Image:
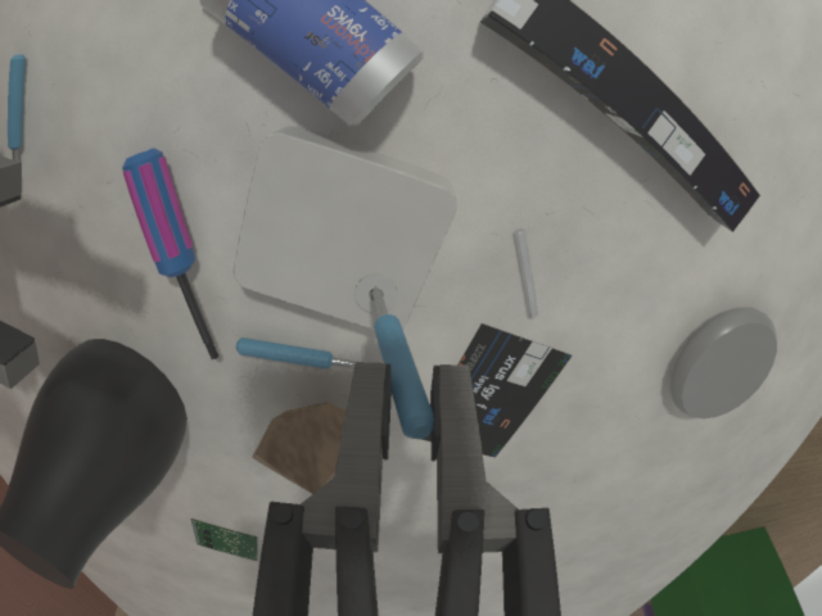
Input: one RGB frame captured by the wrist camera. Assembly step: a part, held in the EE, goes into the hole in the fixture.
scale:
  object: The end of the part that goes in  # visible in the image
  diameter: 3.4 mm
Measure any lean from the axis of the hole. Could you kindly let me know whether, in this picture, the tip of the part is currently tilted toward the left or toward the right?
The tip is tilted toward the left.

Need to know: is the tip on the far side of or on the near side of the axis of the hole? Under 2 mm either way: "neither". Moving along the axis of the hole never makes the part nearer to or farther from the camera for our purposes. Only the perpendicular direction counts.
Near side

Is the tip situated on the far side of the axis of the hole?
No

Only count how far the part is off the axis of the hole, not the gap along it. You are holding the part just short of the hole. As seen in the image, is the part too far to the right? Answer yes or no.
No

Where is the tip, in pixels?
(375, 286)

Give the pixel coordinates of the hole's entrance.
(376, 294)

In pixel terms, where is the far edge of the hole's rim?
(375, 301)

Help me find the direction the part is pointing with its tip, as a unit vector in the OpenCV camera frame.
[-0.22, -0.54, 0.82]

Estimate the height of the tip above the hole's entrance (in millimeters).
4.6 mm

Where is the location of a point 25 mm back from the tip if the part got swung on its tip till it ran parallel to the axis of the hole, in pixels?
(369, 321)

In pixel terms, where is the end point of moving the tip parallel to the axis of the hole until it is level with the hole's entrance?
(375, 280)

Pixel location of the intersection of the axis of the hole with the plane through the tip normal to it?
(375, 300)
